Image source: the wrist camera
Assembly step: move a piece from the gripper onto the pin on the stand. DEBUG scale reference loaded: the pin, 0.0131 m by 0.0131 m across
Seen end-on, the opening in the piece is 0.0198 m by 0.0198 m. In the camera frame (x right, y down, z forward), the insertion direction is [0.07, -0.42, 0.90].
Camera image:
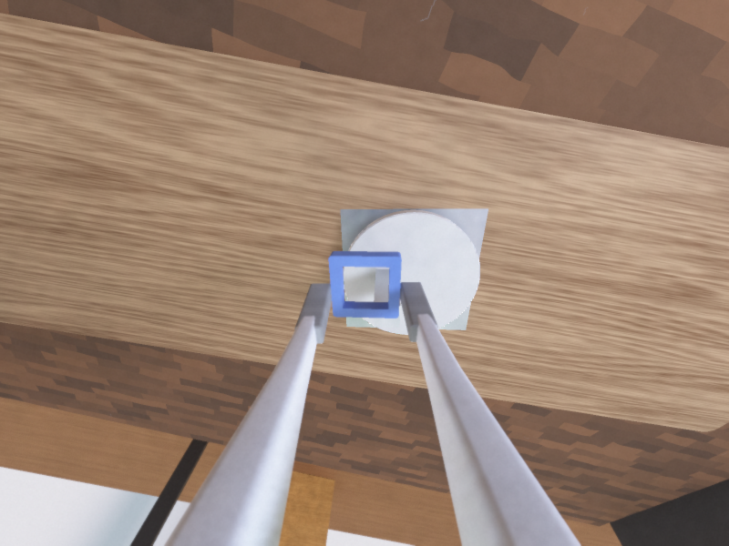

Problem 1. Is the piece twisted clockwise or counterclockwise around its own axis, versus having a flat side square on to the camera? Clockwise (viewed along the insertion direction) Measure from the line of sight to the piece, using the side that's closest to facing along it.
Counterclockwise
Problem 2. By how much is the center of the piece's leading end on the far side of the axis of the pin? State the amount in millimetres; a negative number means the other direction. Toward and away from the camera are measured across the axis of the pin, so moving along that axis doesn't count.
-22
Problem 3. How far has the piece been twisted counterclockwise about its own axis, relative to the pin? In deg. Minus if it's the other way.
0.0
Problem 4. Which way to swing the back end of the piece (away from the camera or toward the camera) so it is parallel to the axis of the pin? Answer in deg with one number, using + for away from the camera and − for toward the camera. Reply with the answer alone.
0.0
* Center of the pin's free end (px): (386, 316)
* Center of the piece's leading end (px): (366, 282)
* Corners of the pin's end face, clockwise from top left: (373, 305), (400, 305), (399, 327), (373, 327)
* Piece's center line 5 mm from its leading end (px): (365, 287)
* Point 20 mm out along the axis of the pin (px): (387, 343)
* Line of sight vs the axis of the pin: 34.7°
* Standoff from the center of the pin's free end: 7 mm
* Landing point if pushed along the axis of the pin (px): (367, 275)
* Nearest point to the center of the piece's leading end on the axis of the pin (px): (386, 324)
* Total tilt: 0.1°
